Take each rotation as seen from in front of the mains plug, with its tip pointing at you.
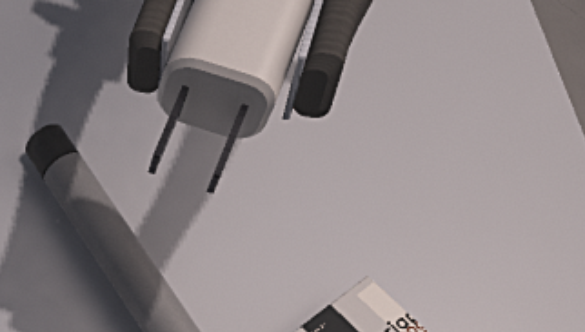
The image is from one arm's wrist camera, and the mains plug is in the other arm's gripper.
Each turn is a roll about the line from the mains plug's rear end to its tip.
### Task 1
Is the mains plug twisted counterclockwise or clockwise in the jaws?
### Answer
clockwise
